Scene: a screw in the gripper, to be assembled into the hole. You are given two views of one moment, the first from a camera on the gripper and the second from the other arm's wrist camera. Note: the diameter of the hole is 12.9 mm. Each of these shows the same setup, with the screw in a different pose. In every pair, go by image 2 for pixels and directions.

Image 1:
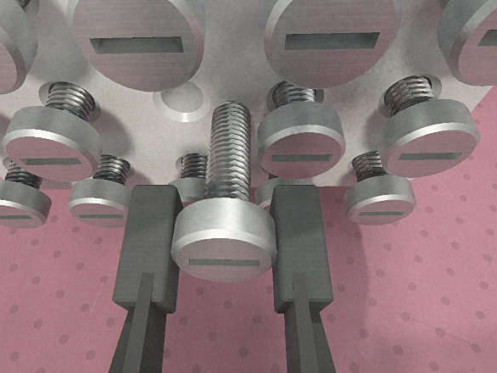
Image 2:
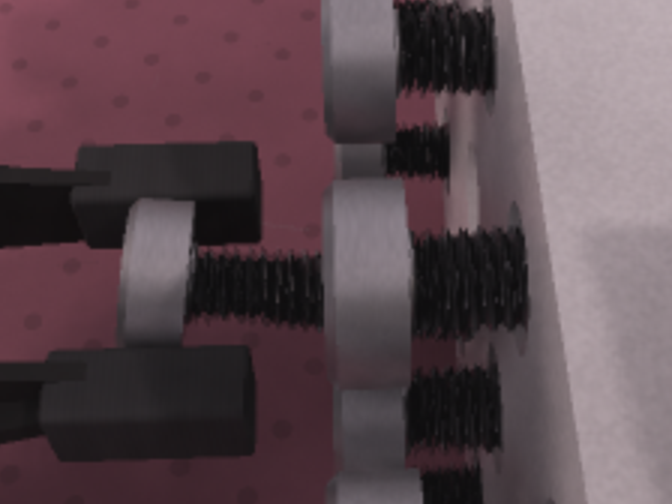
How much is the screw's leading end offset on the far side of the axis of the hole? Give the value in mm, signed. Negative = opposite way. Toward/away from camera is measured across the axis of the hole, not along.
-3.2

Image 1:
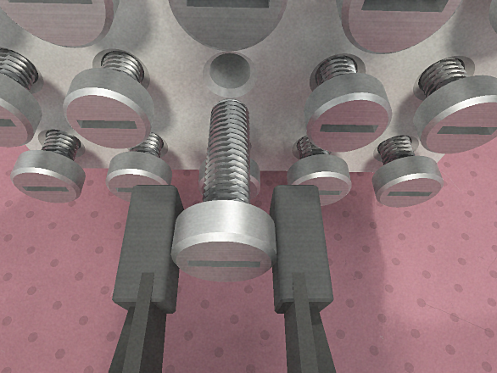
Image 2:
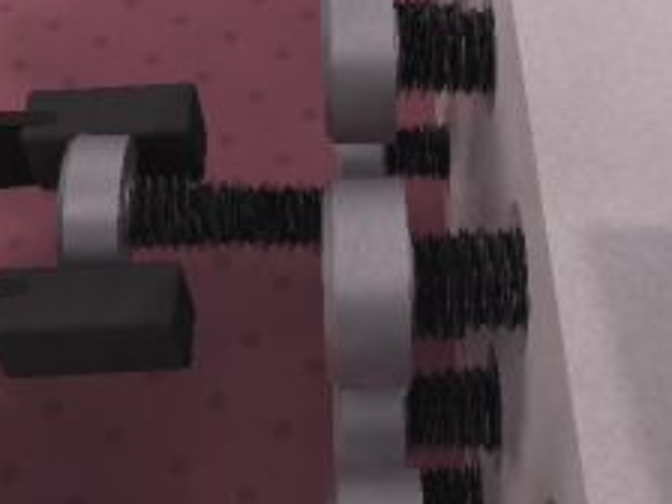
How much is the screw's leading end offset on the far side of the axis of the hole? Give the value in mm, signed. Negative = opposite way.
4.1

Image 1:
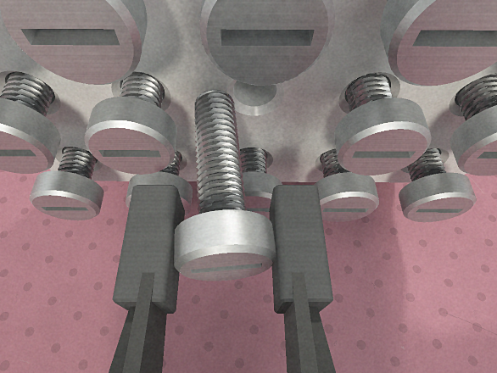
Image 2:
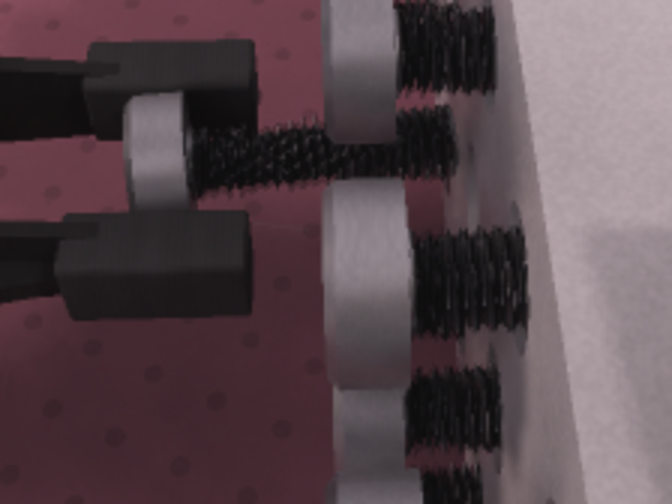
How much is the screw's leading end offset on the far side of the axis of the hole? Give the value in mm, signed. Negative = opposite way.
8.1
